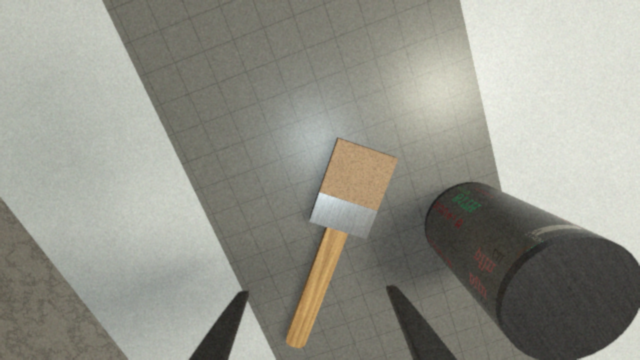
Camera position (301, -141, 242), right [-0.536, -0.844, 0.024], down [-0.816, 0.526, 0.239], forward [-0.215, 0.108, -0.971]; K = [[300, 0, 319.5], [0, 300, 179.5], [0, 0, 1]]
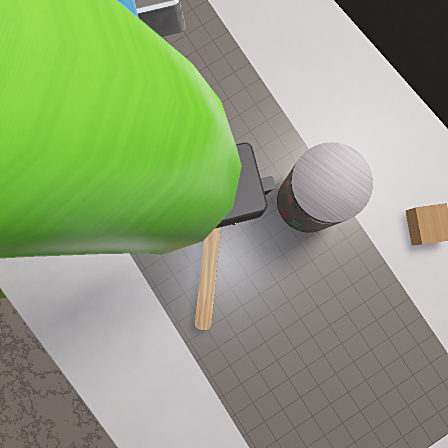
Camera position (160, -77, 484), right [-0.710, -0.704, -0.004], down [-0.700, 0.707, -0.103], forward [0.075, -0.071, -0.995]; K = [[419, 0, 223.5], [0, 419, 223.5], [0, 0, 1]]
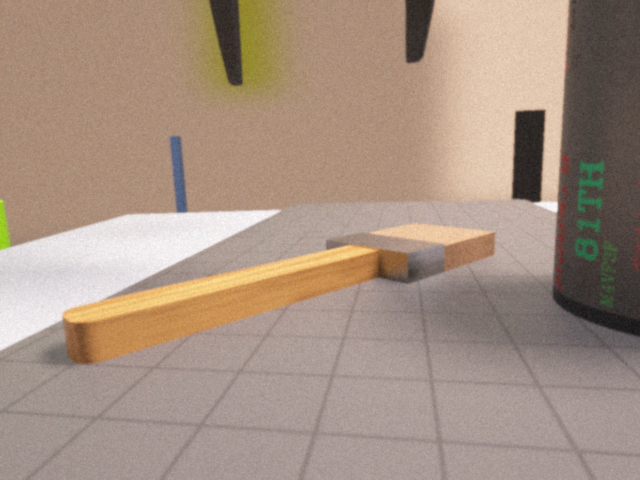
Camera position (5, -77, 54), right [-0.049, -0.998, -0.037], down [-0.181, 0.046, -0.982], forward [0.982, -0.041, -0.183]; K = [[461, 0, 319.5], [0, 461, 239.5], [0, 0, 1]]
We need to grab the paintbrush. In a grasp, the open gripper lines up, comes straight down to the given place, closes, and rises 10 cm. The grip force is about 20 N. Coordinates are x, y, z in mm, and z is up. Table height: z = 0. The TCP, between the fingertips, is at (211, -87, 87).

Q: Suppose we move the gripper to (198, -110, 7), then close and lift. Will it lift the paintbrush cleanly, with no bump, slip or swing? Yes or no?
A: Yes

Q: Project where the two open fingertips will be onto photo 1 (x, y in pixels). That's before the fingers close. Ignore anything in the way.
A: (300, 233) and (394, 230)

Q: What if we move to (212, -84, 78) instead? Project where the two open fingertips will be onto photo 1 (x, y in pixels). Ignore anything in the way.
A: (248, 284) and (378, 279)

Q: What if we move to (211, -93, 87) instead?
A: (257, 287) and (394, 282)
